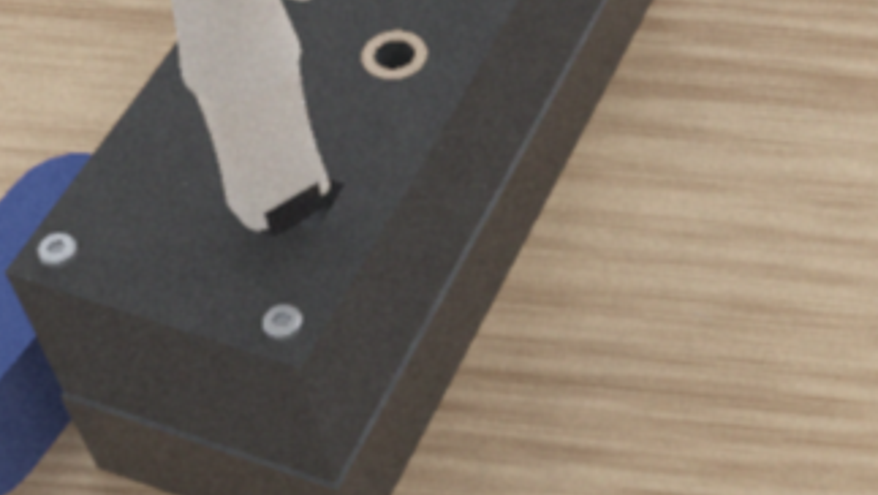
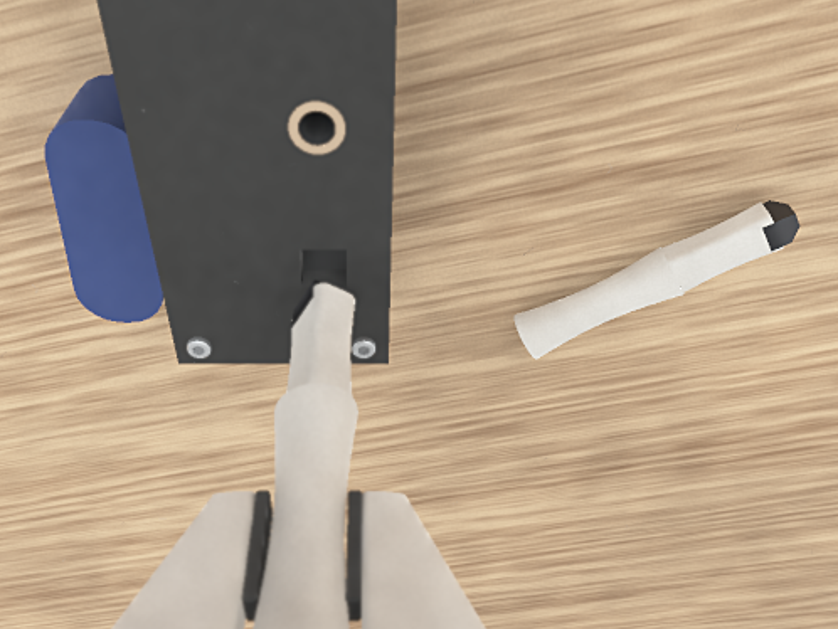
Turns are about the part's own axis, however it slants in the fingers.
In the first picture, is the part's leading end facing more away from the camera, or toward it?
Away

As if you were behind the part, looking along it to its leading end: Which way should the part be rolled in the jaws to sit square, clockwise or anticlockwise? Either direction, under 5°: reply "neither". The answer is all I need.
Anticlockwise

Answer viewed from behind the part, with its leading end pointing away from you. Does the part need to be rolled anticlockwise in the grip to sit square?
Yes
